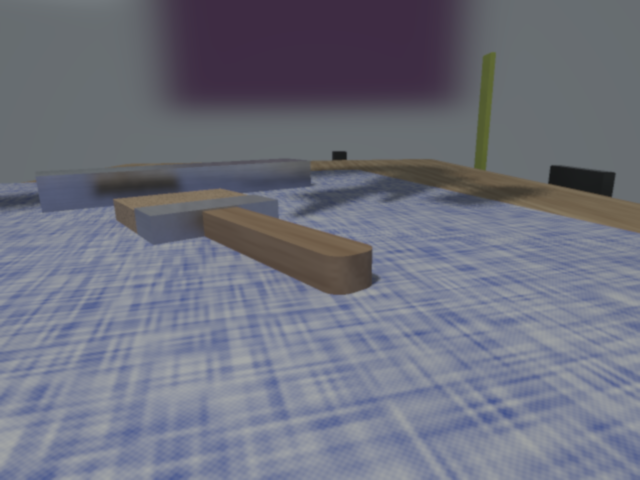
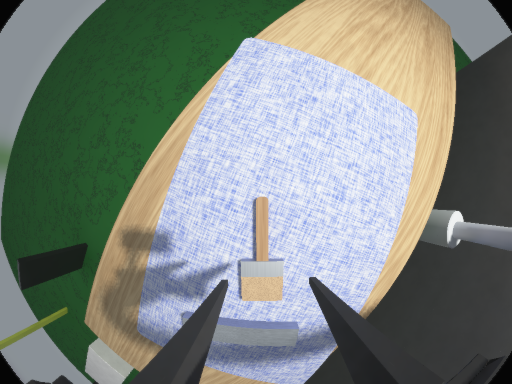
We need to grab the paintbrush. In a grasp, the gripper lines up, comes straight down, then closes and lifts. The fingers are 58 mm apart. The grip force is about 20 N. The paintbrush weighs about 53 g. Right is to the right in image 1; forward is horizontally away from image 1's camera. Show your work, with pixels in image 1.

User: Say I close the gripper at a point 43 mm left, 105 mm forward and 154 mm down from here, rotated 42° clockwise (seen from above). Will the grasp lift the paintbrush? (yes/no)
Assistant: Open fingertips: [168, 198] and [255, 198]
Their height above the table: 6 mm
Way in: clear.
The fingers overlap it by 6 mm from their tips.
They only catch its edge, so the first finger pushes it aside.
Answer: no
